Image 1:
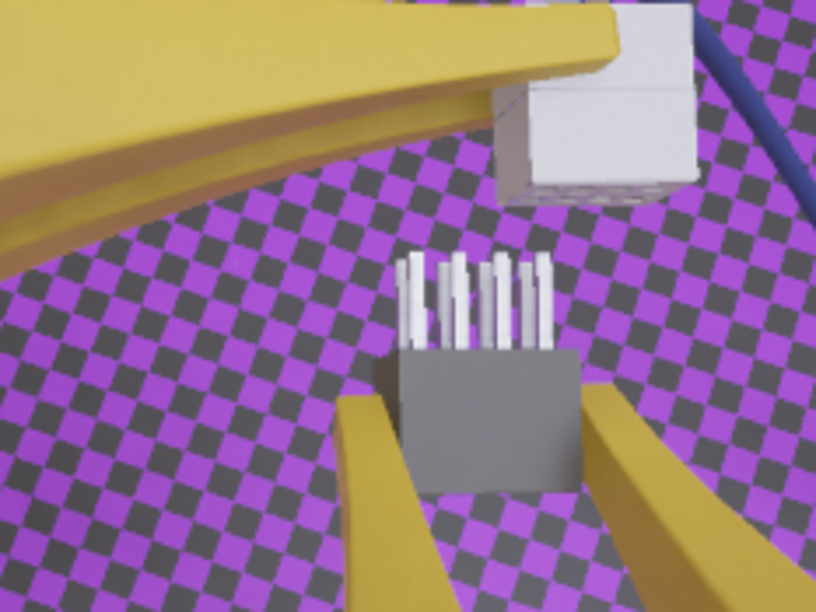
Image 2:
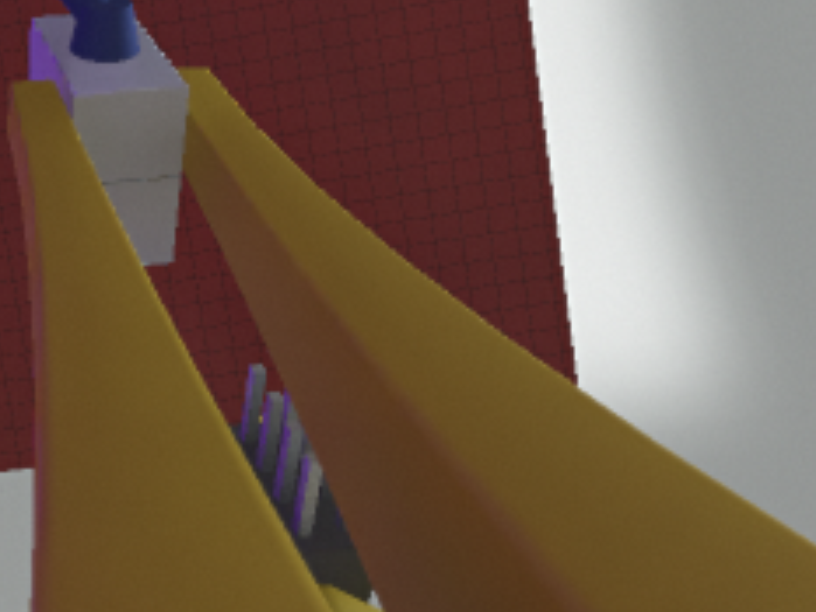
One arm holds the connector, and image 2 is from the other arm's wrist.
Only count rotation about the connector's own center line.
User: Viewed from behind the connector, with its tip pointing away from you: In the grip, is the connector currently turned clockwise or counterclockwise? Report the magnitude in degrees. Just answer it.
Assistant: Clockwise, 5°

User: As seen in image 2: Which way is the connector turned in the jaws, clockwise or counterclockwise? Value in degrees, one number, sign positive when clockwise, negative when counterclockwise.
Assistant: -5

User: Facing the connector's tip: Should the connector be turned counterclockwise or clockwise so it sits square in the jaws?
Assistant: Clockwise
